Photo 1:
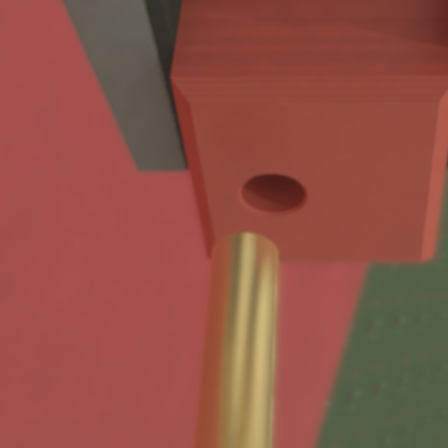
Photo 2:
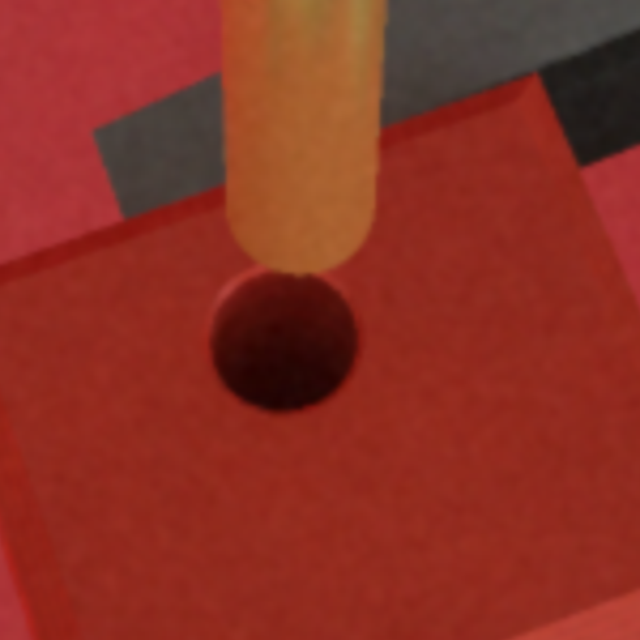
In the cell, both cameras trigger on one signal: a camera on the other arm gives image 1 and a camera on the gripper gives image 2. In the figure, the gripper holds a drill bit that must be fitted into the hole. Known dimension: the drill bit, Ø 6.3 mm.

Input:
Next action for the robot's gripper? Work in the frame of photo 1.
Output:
Move the drill bit 0.24 cm right and 0.16 cm to the far side. Then slide it straight in.
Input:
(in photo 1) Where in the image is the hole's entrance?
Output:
[273, 195]
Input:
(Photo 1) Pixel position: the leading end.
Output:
[245, 247]
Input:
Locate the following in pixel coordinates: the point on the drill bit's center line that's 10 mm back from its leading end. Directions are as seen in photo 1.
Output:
[239, 338]
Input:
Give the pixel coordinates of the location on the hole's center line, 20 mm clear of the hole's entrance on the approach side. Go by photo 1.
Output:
[263, 373]
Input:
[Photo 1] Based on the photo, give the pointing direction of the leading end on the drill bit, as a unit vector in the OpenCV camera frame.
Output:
[-0.01, -0.74, 0.67]
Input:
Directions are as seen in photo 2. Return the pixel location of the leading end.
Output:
[300, 210]
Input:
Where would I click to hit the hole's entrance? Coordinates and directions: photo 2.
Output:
[283, 337]
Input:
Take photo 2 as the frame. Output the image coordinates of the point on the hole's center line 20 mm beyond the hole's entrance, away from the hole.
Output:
[267, 150]
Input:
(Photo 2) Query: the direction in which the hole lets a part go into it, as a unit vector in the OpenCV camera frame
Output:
[0.00, 0.55, 0.84]
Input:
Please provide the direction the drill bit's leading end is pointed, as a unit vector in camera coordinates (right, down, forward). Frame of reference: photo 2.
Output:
[-0.04, 0.55, 0.83]
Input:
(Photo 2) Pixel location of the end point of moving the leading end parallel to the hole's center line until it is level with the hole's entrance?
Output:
[305, 279]
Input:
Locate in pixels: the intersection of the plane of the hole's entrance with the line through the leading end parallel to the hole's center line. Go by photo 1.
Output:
[250, 184]
